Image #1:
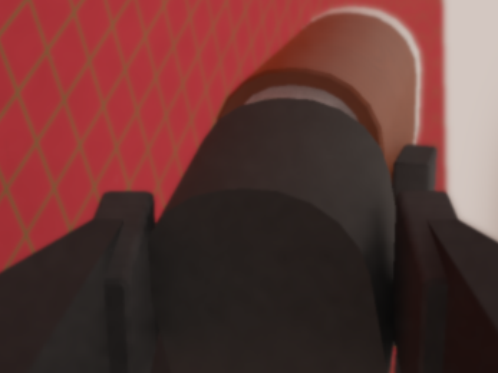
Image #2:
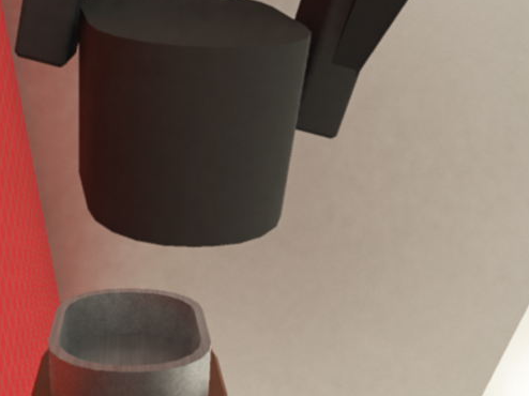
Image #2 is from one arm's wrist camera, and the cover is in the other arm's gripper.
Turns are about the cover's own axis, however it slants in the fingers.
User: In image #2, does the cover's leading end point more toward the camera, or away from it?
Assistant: away
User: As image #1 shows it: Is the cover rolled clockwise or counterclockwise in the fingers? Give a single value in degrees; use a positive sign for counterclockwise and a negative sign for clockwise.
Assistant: 11
